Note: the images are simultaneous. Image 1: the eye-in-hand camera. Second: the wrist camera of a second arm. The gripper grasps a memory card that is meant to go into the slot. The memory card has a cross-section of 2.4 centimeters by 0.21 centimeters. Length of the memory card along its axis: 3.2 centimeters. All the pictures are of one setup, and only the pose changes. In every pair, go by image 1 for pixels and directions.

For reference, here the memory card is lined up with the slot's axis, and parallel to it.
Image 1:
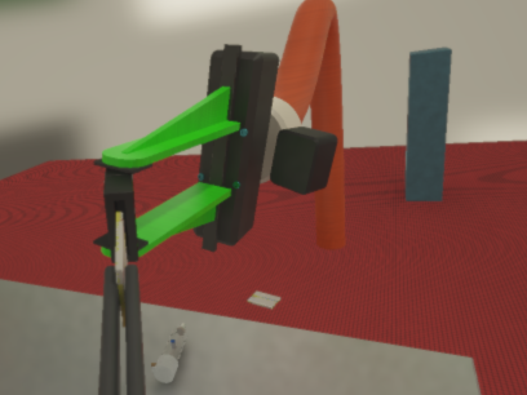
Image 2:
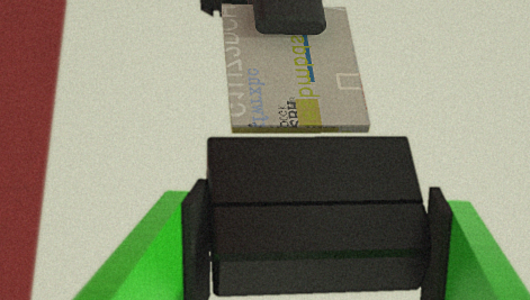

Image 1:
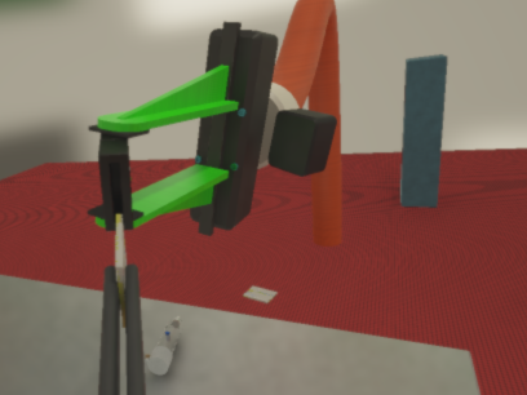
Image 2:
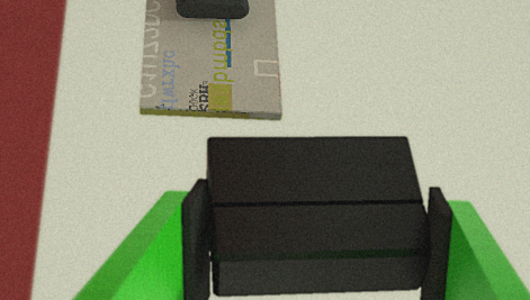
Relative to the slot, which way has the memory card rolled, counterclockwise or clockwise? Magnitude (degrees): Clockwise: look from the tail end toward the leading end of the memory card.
1° counterclockwise
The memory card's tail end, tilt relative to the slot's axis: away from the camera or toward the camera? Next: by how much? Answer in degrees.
3° toward
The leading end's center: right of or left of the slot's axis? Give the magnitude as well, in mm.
1.9 mm right
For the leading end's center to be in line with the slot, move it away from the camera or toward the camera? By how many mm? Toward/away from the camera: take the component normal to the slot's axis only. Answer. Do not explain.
15.1 mm toward
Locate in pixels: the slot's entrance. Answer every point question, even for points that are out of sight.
(116, 194)

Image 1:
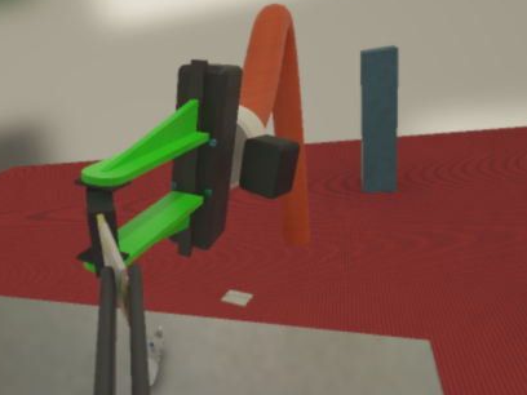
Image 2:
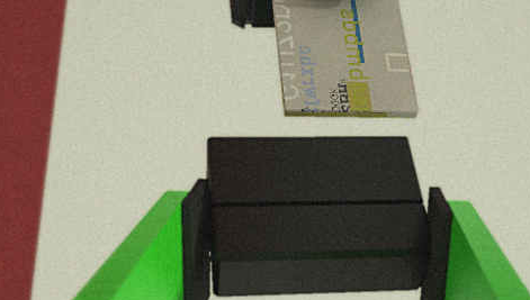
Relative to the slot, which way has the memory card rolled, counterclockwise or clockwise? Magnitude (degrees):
1° counterclockwise
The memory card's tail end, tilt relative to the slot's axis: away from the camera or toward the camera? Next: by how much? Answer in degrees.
0°
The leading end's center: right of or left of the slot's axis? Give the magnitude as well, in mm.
0.4 mm left
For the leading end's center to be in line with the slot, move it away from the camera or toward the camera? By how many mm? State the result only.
9.4 mm away
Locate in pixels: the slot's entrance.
(105, 245)

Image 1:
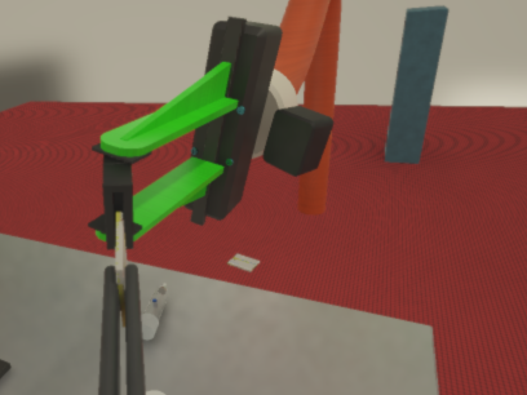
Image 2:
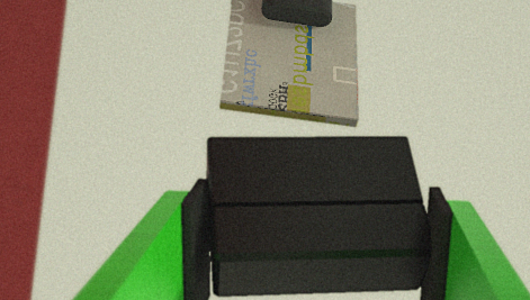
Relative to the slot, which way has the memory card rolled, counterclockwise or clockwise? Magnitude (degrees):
3° counterclockwise
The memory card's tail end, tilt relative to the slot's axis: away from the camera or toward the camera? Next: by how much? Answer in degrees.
8° toward
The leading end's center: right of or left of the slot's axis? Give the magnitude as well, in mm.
0.9 mm right
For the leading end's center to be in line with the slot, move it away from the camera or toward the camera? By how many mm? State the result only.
2.0 mm toward
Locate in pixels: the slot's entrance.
(119, 219)

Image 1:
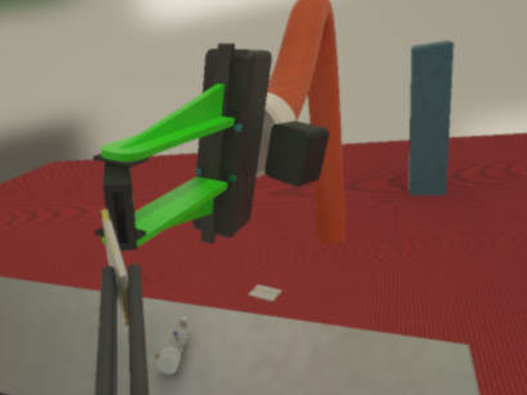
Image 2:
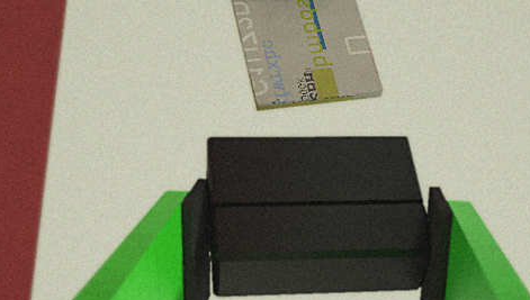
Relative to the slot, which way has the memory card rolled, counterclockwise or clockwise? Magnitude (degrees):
1° clockwise
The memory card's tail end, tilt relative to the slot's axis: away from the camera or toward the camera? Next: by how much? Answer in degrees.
6° away
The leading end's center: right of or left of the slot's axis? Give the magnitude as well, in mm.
5.1 mm left
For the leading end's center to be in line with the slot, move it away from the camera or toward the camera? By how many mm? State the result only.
4.7 mm away
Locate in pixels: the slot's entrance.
(120, 219)

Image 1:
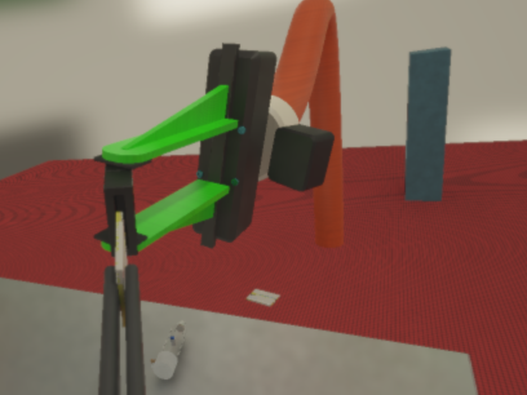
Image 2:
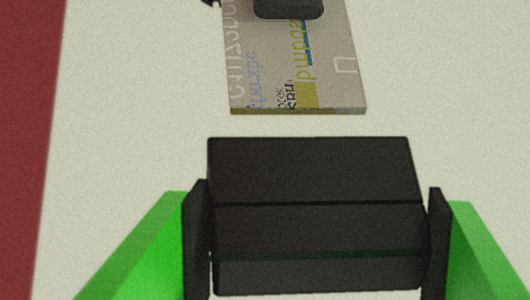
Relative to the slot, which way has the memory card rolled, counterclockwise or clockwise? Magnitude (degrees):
0°
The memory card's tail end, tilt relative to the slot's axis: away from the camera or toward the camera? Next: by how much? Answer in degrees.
0°
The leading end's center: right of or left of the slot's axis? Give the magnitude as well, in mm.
0.2 mm right
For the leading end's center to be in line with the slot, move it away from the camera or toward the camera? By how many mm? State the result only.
0.0 mm
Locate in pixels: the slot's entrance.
(121, 223)
